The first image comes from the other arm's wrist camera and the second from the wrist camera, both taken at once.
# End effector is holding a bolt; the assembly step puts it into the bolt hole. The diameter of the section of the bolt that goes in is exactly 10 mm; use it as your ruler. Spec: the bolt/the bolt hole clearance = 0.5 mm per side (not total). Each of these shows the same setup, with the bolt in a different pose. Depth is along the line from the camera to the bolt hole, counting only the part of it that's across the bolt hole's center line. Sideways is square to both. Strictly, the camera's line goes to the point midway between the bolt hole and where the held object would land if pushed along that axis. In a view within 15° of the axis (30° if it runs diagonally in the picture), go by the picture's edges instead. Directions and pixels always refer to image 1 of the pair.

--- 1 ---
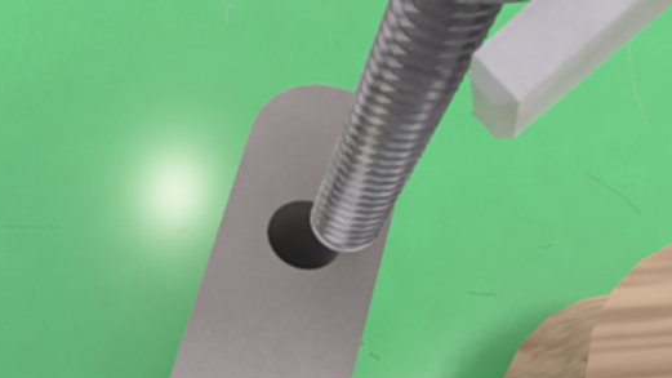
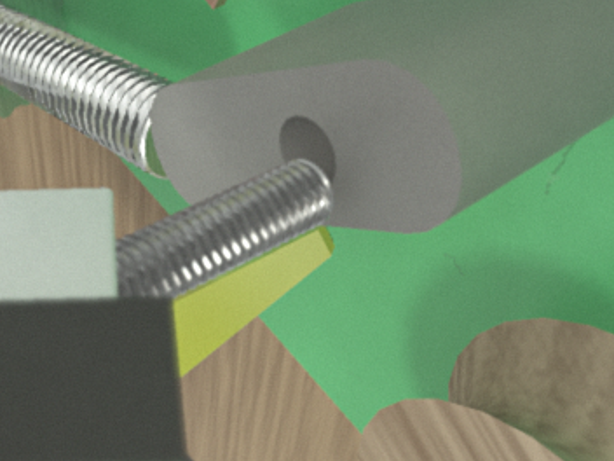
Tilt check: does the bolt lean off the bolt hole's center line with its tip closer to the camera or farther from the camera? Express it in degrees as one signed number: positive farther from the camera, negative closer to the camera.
-1
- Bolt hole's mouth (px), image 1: [305, 234]
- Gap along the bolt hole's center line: 2.9 mm

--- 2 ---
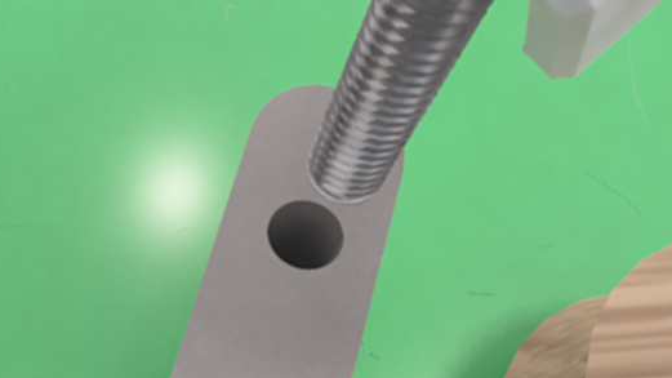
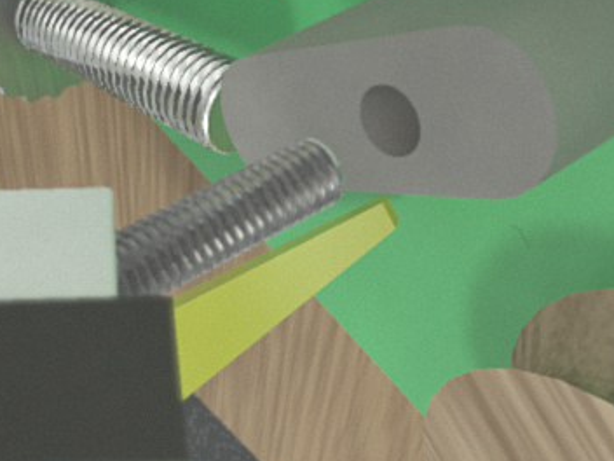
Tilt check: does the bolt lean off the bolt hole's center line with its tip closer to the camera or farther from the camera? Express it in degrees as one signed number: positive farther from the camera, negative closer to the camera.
+1
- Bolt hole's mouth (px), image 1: [305, 234]
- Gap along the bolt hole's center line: 15.1 mm

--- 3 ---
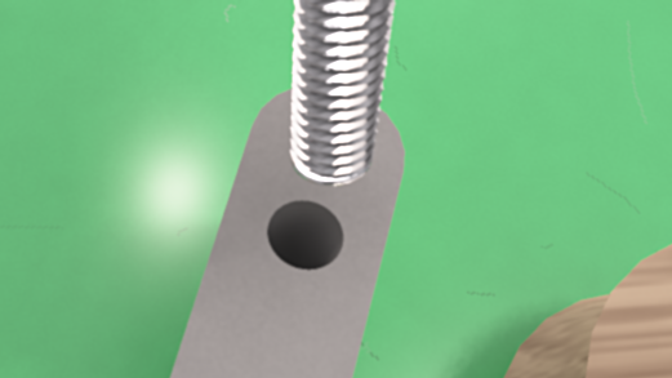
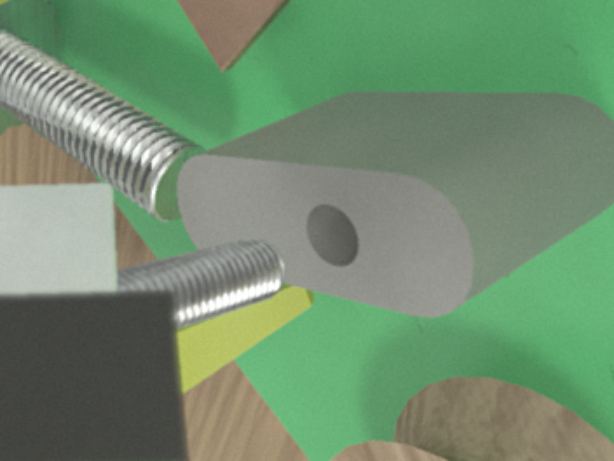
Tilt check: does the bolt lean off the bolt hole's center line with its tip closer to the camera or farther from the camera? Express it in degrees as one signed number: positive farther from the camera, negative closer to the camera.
-9
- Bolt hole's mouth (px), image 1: [305, 234]
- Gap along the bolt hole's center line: 17.5 mm
